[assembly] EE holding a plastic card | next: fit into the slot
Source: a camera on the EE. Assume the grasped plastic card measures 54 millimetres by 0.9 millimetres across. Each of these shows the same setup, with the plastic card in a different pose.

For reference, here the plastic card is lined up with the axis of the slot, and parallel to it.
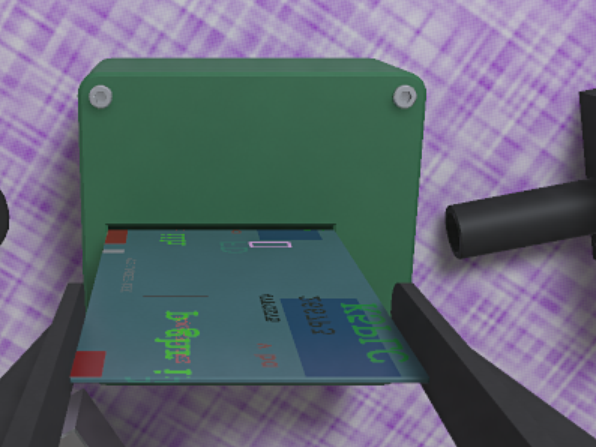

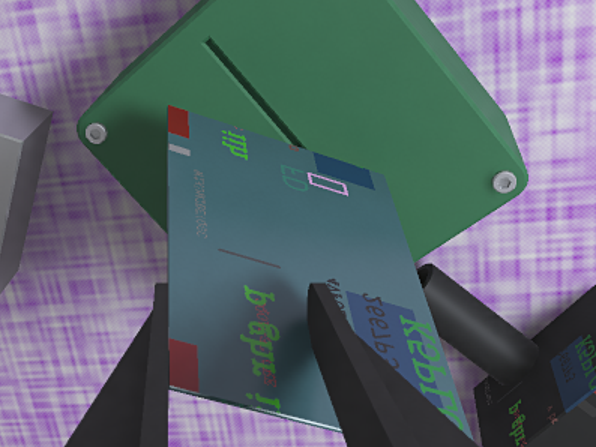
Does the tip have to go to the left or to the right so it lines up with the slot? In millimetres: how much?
0.0 mm
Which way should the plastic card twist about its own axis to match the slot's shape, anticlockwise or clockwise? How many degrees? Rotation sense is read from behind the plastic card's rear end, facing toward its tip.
clockwise, 26°
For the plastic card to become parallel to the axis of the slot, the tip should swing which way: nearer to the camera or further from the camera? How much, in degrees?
further, 9°
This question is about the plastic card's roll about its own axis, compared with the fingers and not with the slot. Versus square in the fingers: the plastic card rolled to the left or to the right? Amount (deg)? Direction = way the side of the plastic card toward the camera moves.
right, 20°
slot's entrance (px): (282, 129)

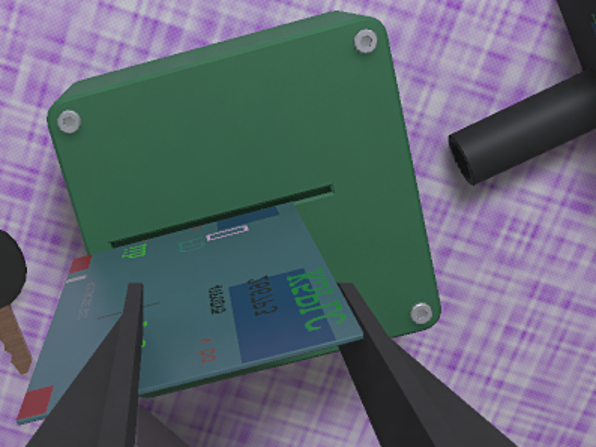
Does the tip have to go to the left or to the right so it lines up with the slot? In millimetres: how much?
right, 9.2 mm
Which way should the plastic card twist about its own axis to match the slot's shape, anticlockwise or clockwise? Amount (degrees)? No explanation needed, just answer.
0°
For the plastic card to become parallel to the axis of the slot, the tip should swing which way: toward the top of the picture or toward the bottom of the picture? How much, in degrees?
0°
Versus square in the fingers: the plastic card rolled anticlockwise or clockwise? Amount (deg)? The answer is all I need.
anticlockwise, 15°
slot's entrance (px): (220, 218)

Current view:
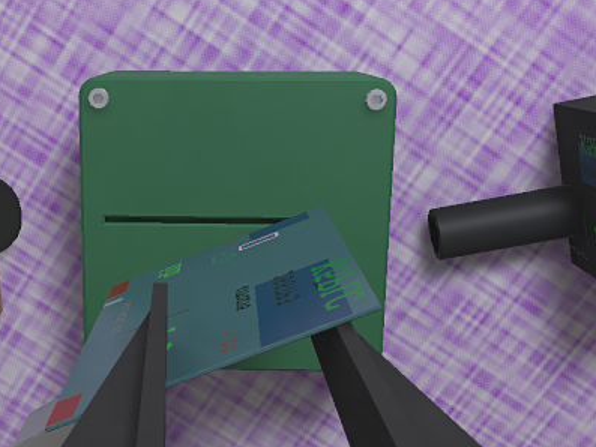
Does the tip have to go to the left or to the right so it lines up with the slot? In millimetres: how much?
left, 2.4 mm
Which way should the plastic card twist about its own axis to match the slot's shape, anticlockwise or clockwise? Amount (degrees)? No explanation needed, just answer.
clockwise, 22°
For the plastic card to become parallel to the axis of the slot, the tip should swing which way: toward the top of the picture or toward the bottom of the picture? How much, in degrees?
up, 1°
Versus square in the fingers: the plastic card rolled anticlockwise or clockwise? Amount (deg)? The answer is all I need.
anticlockwise, 22°
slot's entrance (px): (208, 221)

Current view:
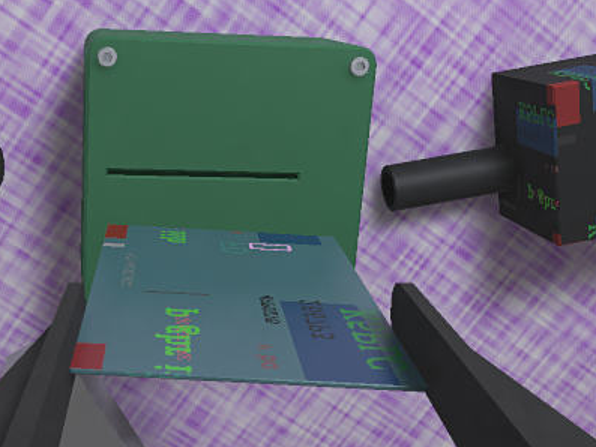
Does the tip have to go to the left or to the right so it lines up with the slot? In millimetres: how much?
right, 2.1 mm
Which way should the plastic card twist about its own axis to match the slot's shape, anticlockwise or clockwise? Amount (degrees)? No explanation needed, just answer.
anticlockwise, 1°
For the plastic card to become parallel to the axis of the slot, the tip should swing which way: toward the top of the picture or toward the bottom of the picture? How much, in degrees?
0°
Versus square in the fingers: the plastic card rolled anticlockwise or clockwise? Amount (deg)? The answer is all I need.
clockwise, 3°
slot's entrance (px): (203, 175)

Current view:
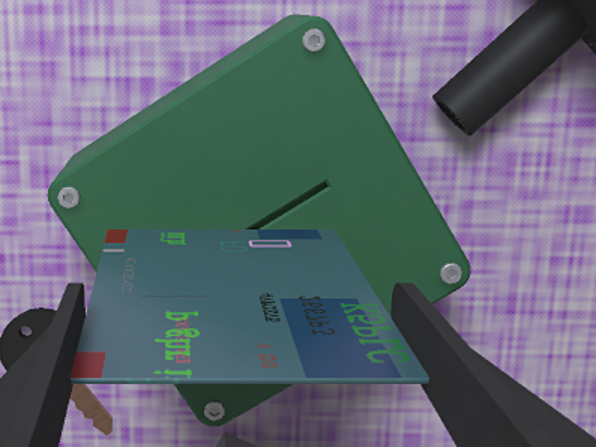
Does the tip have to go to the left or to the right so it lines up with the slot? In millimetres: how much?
right, 3.6 mm
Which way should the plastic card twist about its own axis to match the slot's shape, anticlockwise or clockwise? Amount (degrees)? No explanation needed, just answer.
anticlockwise, 33°
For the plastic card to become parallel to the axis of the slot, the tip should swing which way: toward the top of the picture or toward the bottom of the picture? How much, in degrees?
down, 2°
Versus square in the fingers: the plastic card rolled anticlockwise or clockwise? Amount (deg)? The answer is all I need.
0°
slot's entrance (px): (233, 242)
